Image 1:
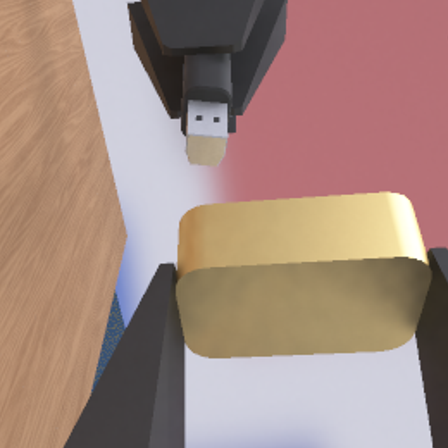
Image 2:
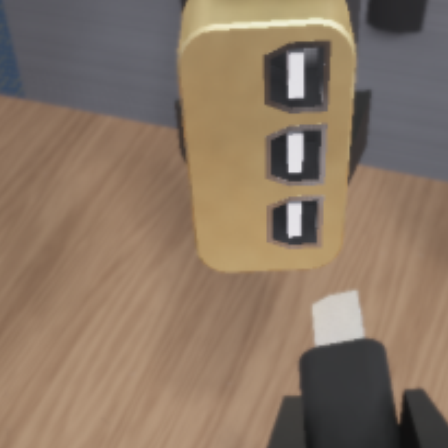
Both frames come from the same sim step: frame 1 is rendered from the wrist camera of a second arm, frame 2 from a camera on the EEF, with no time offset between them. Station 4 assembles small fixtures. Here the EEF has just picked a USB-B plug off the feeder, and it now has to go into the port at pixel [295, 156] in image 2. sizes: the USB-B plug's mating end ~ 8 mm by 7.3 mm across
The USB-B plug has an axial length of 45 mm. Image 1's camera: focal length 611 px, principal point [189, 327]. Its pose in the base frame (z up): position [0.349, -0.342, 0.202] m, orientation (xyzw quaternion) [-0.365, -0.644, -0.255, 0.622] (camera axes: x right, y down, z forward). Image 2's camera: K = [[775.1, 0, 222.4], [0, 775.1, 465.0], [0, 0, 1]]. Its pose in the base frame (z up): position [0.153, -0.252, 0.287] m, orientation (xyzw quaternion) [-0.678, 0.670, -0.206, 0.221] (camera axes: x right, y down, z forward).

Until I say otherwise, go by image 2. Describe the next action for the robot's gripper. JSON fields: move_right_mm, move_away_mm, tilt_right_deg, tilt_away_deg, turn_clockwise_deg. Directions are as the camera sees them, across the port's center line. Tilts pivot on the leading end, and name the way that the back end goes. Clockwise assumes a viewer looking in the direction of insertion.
{"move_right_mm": -4.2, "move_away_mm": -17.8, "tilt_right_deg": 0, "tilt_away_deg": 0, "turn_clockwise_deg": 12}

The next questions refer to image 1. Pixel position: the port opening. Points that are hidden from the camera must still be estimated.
[298, 231]

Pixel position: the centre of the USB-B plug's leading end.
[205, 151]

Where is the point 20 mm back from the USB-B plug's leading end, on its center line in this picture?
[206, 95]

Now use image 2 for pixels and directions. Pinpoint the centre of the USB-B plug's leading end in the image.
[337, 312]

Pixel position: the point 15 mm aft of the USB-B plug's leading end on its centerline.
[344, 378]

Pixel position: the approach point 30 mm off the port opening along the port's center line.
[304, 273]

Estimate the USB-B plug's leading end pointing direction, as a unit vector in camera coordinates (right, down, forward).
[0.02, -0.78, 0.63]

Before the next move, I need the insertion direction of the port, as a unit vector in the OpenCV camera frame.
[0.02, -0.78, 0.63]

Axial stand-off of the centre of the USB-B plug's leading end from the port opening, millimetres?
18 mm

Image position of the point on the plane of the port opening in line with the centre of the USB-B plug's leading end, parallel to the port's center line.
[329, 246]

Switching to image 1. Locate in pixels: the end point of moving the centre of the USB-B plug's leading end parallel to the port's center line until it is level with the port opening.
[204, 212]
